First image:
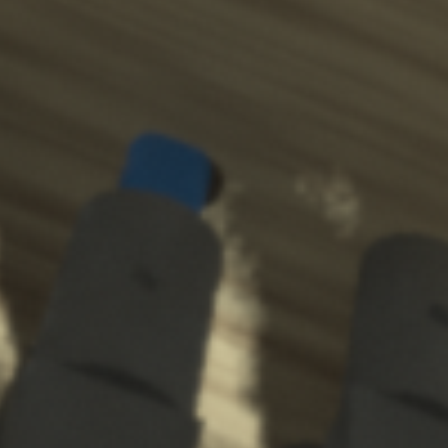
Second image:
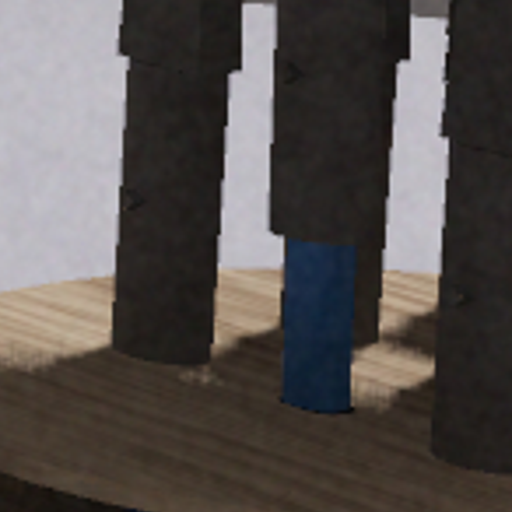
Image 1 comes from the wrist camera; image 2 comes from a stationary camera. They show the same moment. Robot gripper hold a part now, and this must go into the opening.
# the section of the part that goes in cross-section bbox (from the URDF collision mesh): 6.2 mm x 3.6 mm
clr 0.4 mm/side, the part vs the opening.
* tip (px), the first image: (169, 160)
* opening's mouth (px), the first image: (176, 174)
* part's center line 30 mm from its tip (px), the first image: (121, 356)
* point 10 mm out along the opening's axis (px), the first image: (156, 230)
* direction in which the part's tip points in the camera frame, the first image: [0.00, -0.20, 0.98]
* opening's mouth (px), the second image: (316, 404)
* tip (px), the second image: (315, 404)
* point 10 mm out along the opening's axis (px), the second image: (325, 282)
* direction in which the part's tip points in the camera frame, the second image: [-0.04, 0.99, 0.13]
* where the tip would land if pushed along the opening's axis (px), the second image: (315, 407)
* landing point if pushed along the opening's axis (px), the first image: (170, 159)

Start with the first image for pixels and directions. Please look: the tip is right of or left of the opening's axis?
left

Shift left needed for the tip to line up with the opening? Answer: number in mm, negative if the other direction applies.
-0.8

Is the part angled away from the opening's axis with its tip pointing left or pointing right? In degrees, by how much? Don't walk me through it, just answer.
left, 2°

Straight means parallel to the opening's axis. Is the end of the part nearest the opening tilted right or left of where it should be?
left

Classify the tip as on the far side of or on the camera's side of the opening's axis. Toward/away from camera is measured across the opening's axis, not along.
camera's side

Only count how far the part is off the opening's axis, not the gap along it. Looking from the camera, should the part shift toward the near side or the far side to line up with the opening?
Far side
